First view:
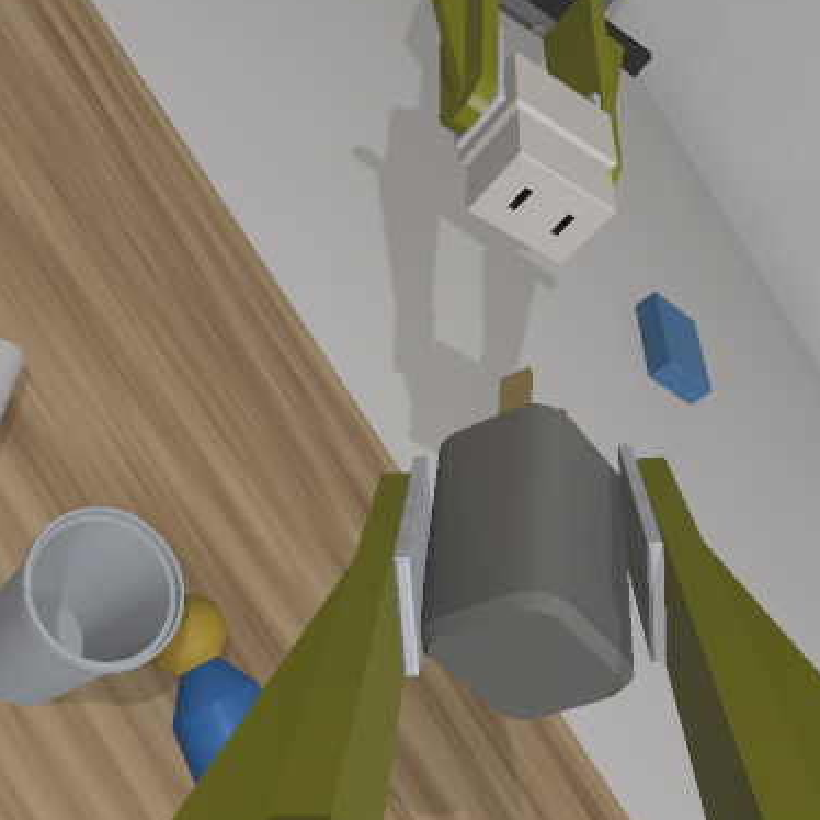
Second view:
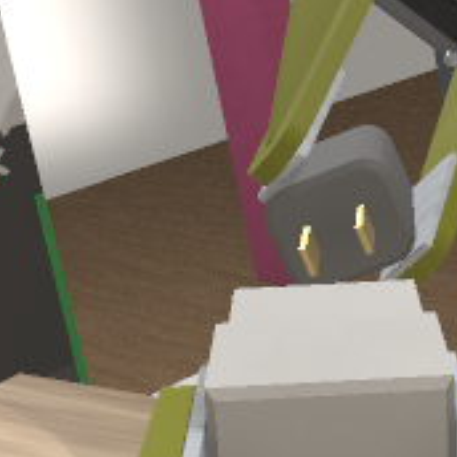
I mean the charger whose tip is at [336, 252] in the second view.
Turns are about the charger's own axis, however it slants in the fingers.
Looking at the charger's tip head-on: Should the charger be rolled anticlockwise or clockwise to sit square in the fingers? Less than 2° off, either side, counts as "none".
Anticlockwise
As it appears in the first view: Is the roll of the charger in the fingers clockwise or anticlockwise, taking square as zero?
Anticlockwise
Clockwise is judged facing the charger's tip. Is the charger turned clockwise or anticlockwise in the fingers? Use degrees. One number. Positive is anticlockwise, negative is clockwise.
-30
